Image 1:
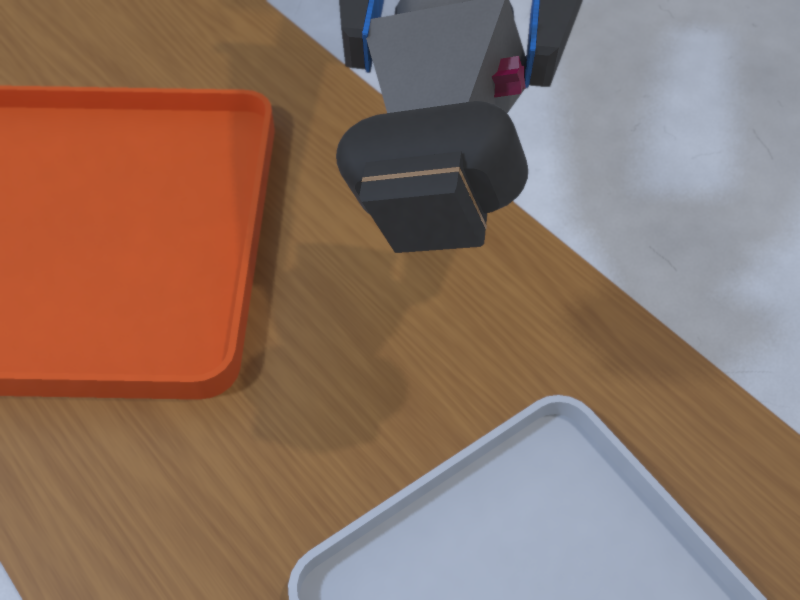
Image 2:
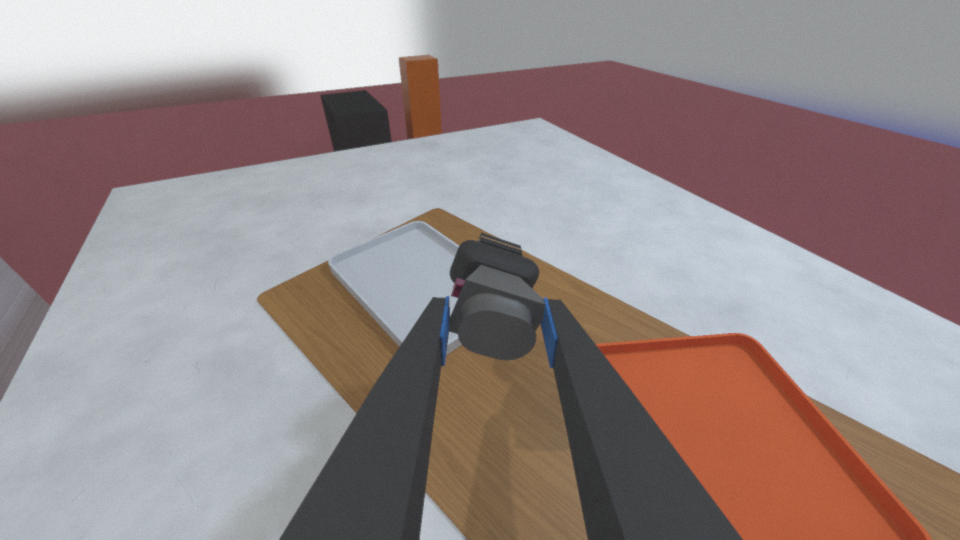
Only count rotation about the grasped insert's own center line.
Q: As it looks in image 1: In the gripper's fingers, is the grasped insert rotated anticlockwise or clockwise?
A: Anticlockwise

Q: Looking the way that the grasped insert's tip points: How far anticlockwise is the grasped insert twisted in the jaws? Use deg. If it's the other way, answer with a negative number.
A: -19

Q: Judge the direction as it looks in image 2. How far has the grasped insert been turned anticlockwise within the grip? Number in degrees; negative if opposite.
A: -19

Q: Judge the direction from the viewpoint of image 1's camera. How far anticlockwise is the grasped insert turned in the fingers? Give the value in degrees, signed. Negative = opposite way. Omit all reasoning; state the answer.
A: 19

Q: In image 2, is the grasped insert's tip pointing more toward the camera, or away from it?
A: Away
